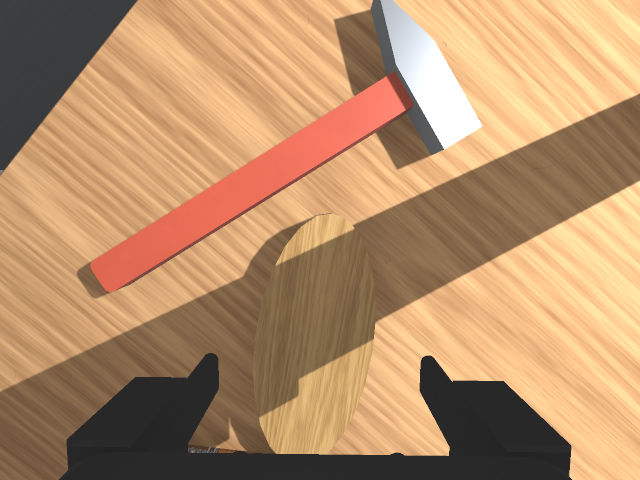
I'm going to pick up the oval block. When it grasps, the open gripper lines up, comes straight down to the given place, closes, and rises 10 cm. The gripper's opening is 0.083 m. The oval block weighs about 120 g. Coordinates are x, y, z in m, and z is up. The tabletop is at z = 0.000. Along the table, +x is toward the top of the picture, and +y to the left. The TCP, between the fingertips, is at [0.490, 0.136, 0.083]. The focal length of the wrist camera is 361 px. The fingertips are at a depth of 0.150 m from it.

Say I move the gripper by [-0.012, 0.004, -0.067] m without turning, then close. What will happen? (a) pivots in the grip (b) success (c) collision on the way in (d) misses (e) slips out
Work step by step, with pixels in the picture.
Open fingertips: [245, 340] and [382, 342]
Their height above the table: 0.016 m
Way in: clear.
The fingers overlap it by 0.008 m from their tips.
Width at the pads: 0.069 m
Once gripped, the pads press on it about 5° from head-on.
Weight: about 120 g
Center of mass: [314, 336], 0.002 m horizontally from the middle of where it's gripped
The pads can hold that.
Answer: b
